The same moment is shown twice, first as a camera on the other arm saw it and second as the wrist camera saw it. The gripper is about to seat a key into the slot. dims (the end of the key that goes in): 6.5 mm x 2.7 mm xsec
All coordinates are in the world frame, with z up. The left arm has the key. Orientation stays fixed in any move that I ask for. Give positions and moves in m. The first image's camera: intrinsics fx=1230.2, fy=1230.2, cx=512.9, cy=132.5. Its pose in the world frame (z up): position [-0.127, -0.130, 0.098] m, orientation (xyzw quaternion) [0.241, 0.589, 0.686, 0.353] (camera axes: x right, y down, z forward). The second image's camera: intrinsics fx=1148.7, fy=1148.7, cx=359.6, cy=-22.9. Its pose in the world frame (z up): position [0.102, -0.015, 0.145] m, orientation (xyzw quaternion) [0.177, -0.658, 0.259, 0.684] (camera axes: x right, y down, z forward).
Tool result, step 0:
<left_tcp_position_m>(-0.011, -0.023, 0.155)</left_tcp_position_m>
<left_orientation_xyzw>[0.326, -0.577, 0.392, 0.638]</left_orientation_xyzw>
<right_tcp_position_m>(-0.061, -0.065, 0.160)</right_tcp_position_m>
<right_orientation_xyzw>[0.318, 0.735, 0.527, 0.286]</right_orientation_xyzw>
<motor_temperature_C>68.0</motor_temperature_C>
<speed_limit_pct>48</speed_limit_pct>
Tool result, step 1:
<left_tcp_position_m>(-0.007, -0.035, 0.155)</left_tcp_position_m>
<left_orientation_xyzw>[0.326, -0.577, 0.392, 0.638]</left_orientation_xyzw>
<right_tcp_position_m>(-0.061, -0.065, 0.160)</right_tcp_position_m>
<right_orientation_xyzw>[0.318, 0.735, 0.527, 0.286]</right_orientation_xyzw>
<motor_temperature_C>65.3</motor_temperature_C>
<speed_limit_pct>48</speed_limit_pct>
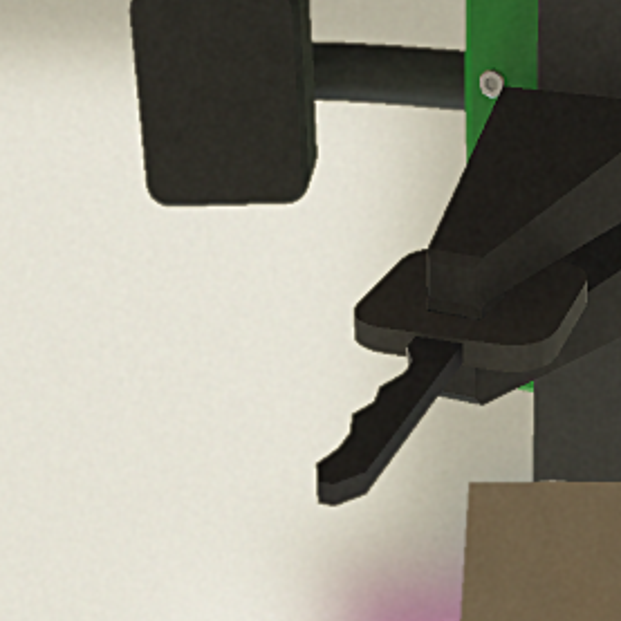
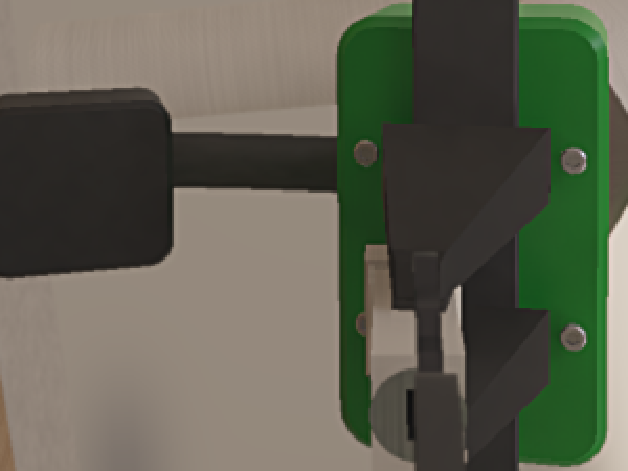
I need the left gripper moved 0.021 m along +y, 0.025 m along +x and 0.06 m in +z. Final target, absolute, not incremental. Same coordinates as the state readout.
(0.018, -0.014, 0.215)

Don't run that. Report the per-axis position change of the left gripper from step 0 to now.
(0.004, -0.012, 0.000)

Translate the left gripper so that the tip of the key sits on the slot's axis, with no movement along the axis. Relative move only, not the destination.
(-0.015, 0.017, -0.003)
